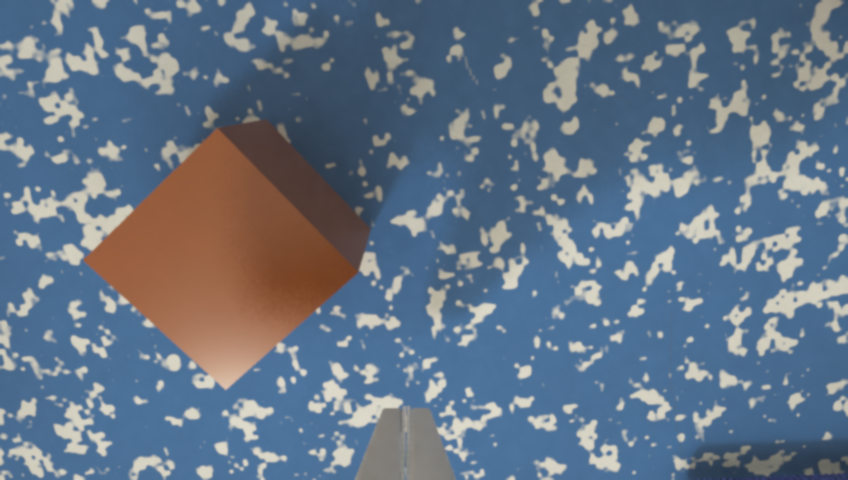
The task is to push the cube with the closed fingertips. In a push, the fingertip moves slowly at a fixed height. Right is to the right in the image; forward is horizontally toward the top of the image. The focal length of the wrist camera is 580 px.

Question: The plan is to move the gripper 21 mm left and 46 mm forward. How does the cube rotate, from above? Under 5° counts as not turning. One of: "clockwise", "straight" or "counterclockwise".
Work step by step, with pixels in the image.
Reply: The push goes from [406, 421] to [312, 247].
In the image, it goes mostly up.
The center of mass is at [247, 242]. Projected to the push's height, it's at [237, 252].
The push's line passes right of the center of mass.
Pushing up, right of the center of mass, turns it counterclockwise.
Answer: counterclockwise

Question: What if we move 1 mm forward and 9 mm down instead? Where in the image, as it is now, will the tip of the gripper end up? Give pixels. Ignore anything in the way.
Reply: [406, 400]

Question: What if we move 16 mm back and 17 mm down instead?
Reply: [407, 439]

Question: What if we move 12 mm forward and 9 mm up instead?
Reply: [405, 397]

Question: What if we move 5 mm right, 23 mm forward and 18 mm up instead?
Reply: [428, 373]

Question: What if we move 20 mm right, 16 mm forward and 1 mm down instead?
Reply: [484, 361]
